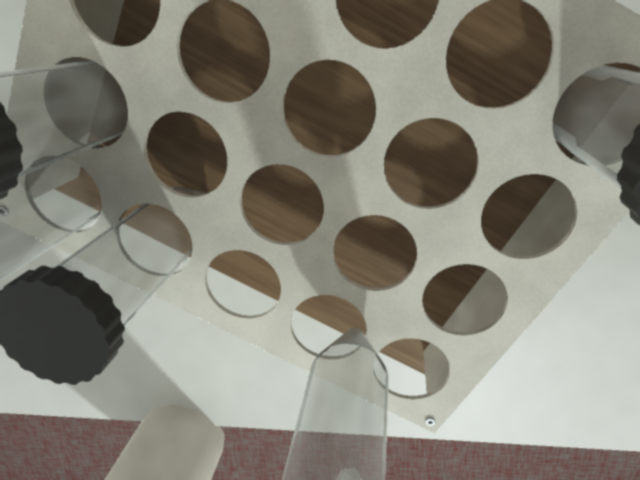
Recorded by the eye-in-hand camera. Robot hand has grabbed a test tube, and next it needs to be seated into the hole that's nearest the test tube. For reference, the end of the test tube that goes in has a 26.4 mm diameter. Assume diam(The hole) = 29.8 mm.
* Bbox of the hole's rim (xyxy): [290, 295, 366, 359]
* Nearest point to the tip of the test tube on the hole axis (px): (327, 330)
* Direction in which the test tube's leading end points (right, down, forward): [0.14, -0.42, 0.90]
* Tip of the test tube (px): (354, 334)
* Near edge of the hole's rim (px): (333, 295)
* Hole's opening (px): (328, 328)
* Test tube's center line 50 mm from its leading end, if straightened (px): (340, 437)
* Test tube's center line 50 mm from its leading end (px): (340, 437)
